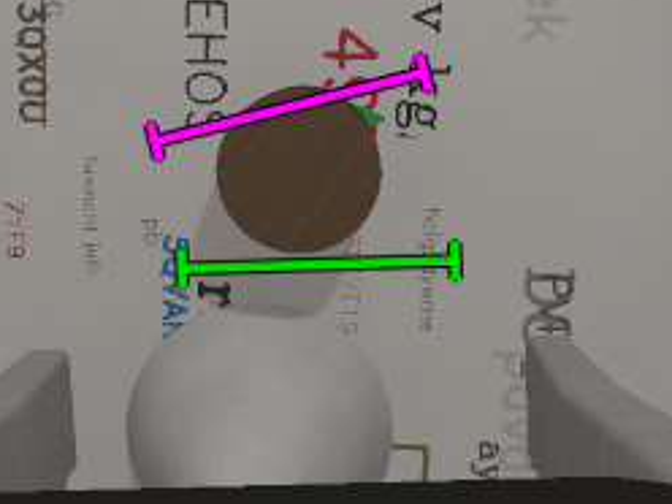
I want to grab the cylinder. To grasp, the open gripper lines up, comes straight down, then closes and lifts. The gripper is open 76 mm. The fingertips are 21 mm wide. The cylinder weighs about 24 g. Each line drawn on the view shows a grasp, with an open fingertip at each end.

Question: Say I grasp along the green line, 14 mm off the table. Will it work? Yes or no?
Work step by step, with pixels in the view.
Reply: Open fingertips: (182, 268) and (455, 260)
Way in: clear.
The fingers overlap it by 14 mm from their tips.
They only catch its edge, so the first finger pushes it aside.
Answer: No
